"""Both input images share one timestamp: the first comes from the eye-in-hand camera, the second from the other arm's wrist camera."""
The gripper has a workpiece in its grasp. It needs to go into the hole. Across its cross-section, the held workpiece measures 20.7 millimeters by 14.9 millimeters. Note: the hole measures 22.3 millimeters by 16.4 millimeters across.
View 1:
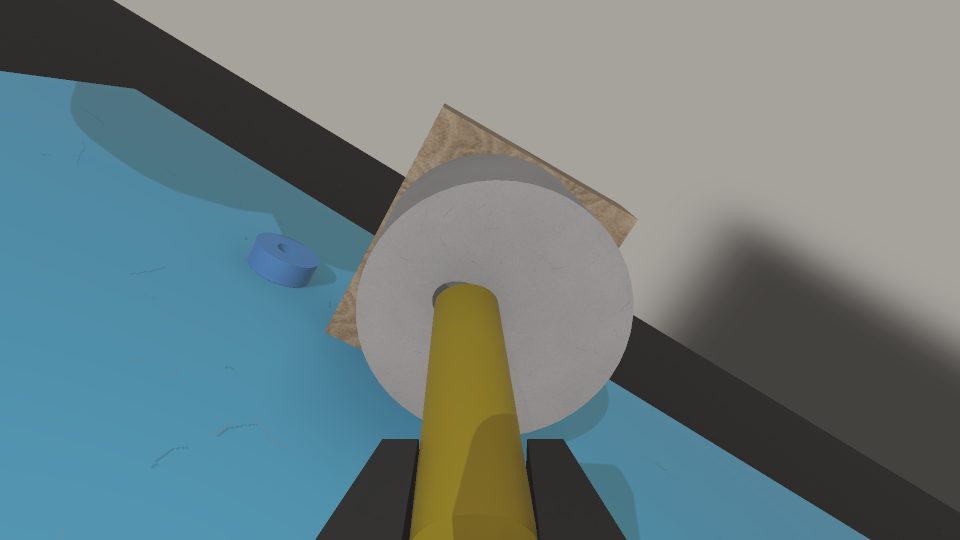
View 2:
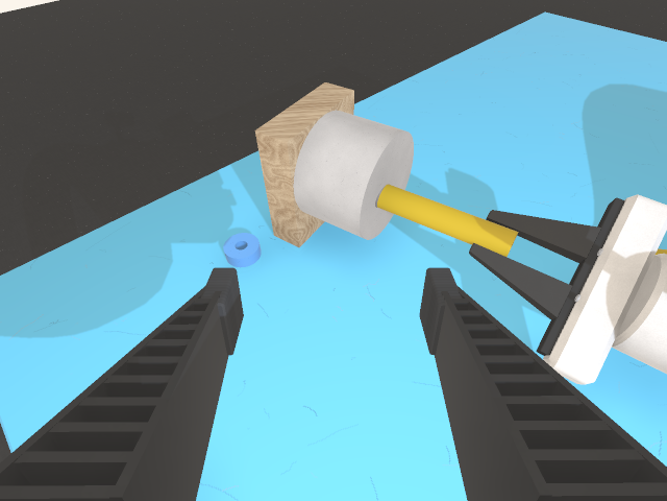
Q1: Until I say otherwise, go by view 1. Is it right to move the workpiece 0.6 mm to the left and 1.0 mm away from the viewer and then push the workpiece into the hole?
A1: Not yet. Turn the workpiece 29.5° clockwise, as seen from its rear end. Then make that move, and slide it straight in.
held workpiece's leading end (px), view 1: (466, 305)
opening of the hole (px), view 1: (464, 307)
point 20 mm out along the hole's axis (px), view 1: (465, 332)
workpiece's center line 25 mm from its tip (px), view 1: (467, 338)
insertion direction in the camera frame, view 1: [-0.03, -0.32, 0.95]
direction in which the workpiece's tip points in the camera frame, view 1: [-0.03, -0.32, 0.95]
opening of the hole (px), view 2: (381, 196)
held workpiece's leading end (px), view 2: (383, 195)
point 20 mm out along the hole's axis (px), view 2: (404, 205)
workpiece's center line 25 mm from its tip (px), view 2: (411, 206)
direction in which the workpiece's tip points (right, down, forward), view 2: [-0.84, -0.39, 0.38]
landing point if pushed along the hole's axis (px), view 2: (382, 195)
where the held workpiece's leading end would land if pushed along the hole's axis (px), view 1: (466, 304)

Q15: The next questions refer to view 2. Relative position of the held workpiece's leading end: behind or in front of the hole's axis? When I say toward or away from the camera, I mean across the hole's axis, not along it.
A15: in front

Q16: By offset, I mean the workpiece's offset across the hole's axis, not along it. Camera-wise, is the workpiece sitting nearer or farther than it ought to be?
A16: nearer
